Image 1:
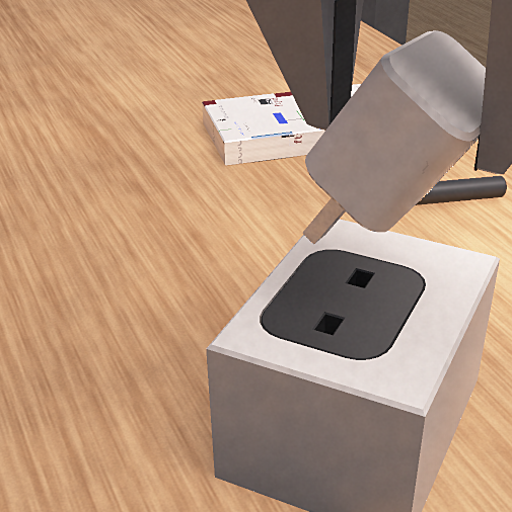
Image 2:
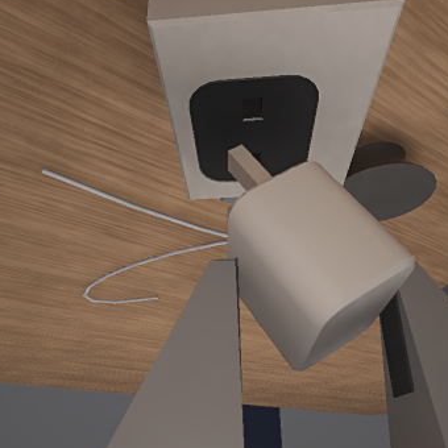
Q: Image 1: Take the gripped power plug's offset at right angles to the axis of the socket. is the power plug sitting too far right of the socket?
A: no
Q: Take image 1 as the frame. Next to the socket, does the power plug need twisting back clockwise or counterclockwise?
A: counterclockwise
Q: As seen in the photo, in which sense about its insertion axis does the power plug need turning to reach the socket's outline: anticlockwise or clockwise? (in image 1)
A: anticlockwise
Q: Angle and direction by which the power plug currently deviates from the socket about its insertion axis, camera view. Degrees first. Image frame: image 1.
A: 5° clockwise
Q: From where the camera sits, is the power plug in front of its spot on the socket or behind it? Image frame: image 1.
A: behind
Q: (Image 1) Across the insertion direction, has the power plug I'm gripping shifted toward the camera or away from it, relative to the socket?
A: It has shifted away from the camera.
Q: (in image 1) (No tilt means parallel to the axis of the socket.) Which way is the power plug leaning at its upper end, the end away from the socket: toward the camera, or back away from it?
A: Toward the camera
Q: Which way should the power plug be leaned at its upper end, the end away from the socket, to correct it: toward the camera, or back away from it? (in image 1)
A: Back away from it
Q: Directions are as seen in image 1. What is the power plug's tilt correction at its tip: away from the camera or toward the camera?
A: The tip needs 9° toward the camera.
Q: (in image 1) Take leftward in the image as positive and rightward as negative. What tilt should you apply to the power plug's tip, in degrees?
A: -31°
